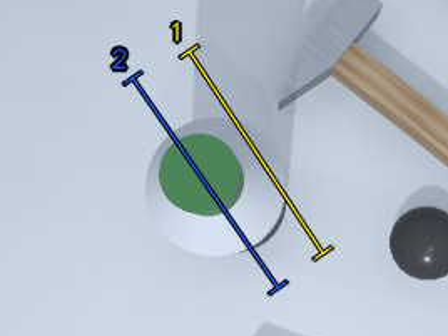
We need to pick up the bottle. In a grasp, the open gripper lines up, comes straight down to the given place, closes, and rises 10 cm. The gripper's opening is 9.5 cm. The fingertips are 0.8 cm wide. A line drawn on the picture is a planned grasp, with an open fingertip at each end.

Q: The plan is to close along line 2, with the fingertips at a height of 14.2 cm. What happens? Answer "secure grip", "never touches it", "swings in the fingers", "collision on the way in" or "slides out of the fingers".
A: secure grip
